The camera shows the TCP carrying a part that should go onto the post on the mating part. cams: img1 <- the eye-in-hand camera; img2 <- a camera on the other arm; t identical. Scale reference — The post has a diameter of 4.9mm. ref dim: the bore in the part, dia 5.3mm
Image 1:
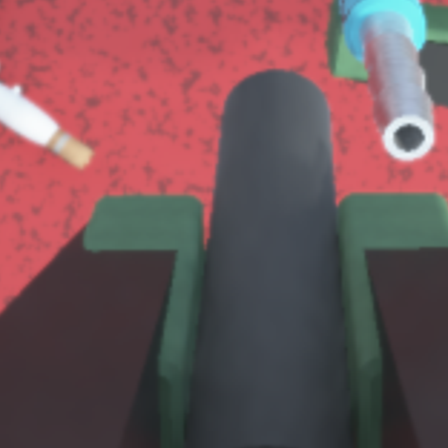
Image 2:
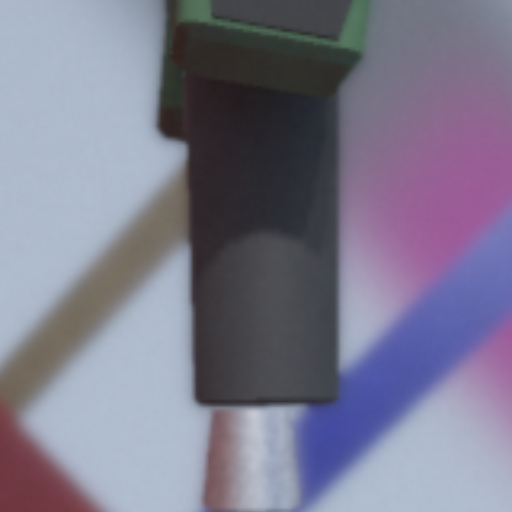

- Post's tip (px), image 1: (408, 137)
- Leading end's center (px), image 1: (276, 115)
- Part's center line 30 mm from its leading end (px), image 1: (269, 423)
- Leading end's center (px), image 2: (266, 406)
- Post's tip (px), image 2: (250, 409)
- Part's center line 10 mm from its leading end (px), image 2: (263, 211)
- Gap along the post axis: 0.2 mm
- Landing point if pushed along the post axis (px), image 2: (266, 410)
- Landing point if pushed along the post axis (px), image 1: (276, 113)
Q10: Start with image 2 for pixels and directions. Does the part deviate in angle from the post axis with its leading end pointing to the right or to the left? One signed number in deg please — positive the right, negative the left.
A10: 1
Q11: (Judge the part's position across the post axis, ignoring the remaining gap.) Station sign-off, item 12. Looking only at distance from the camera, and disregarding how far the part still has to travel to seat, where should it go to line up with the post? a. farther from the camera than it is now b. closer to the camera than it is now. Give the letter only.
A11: b
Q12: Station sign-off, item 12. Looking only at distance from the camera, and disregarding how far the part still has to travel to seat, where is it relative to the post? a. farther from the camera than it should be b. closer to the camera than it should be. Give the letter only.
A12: a
